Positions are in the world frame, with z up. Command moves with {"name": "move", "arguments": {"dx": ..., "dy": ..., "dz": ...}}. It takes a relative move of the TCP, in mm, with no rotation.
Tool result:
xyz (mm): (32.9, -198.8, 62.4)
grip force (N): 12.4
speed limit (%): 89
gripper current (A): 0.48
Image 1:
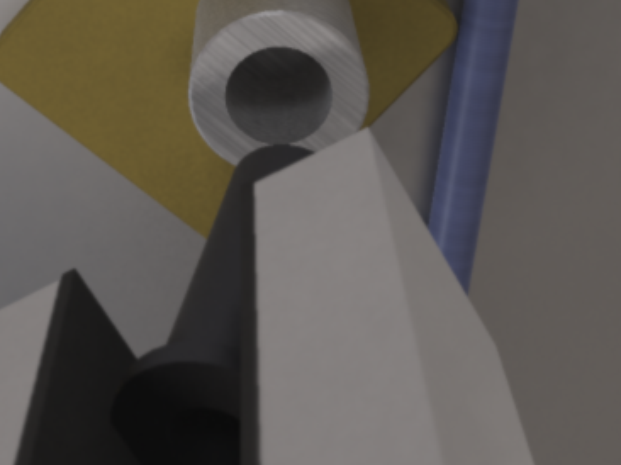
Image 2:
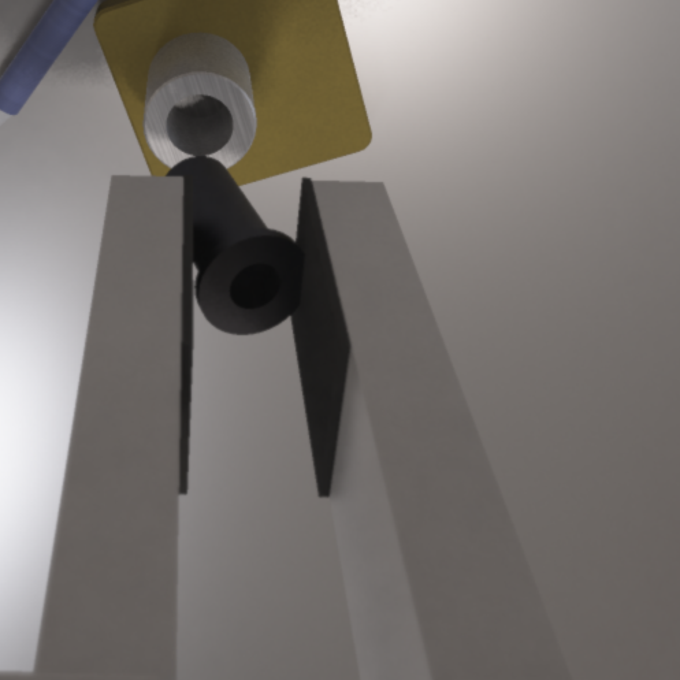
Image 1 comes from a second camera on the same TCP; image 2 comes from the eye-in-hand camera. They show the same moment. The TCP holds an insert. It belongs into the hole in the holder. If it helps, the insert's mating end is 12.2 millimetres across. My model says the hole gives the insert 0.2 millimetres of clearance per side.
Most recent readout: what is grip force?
12.4 N
